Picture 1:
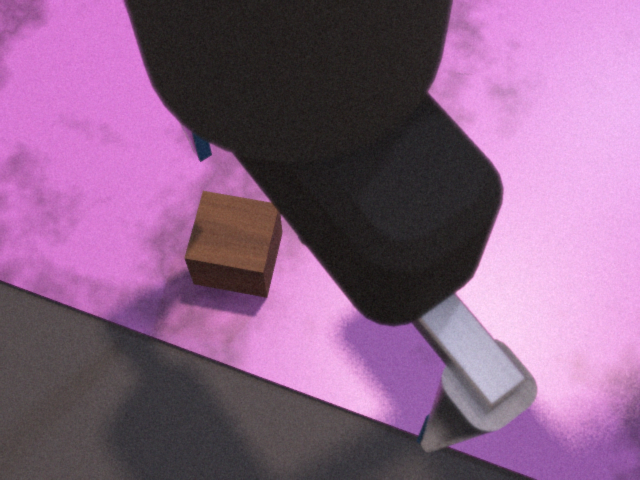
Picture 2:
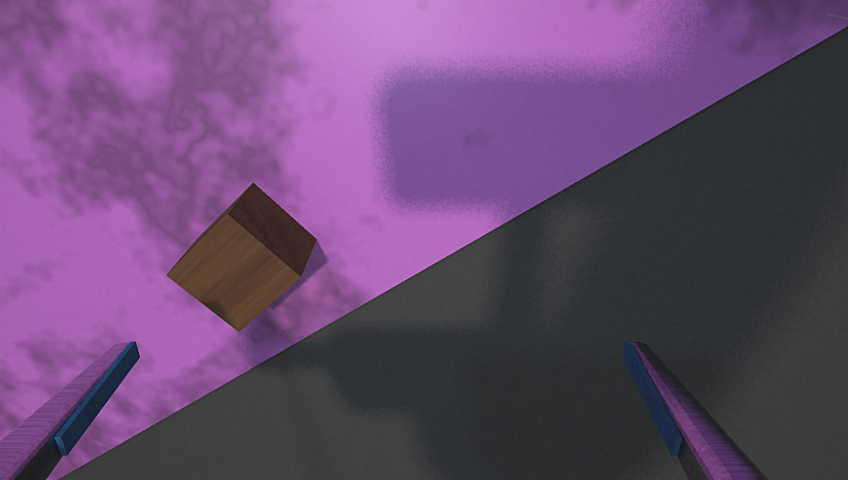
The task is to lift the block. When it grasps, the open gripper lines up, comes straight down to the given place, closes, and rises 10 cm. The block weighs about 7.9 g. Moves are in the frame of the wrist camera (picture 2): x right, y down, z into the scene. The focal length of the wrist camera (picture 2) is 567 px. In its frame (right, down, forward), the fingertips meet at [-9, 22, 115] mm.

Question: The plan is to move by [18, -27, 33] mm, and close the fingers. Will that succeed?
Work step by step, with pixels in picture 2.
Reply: Open fingertips: [271, 220] and [647, 219]
Their height above the table: 12 mm
Way in: a finger hits the block at [258, 242].
Answer: No.
